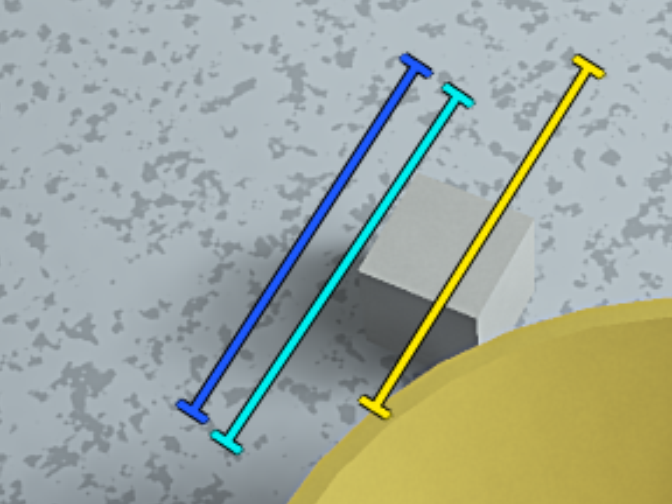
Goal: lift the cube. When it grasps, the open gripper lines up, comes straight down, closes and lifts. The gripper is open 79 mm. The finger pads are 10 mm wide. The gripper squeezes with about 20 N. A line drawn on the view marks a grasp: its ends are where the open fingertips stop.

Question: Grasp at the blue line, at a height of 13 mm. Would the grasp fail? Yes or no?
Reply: Yes
